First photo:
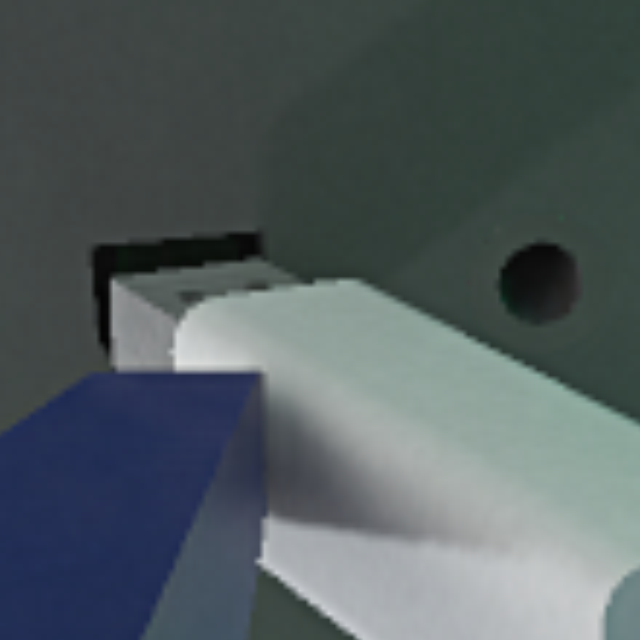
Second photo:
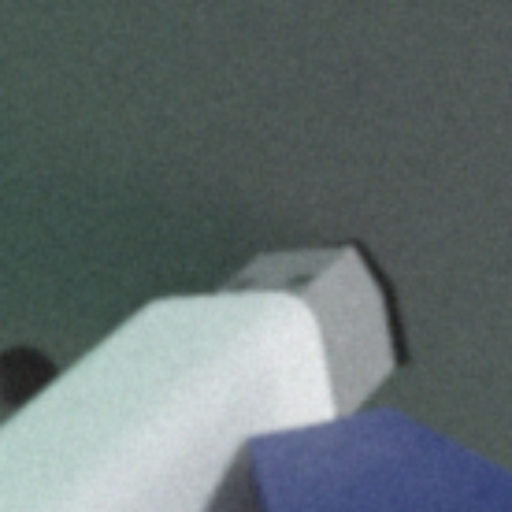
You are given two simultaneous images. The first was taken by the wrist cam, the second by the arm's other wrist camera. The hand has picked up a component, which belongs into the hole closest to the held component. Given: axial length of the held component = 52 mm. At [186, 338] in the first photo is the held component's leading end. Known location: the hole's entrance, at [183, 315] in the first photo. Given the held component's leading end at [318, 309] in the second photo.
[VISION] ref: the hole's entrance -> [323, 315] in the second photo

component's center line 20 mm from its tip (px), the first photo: [349, 442]
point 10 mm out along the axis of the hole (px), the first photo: [190, 373]
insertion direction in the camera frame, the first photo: [-0.15, -0.31, 0.94]
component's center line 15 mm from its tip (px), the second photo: [218, 407]
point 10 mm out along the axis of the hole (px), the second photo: [316, 367]
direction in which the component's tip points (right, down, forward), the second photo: [0.44, -0.41, 0.80]
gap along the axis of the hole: 0.14 cm
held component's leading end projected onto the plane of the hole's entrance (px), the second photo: [319, 302]
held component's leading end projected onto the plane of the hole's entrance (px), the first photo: [185, 330]
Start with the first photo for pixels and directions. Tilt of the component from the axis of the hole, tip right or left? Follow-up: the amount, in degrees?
19 degrees left
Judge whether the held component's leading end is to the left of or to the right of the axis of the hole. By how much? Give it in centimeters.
0.00 cm
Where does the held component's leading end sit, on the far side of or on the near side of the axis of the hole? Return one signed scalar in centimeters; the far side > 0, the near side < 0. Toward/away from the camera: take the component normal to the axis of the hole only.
0.08
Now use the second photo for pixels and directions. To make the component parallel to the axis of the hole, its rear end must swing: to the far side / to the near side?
near side
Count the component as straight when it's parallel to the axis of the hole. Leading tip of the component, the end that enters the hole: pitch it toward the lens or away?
Away
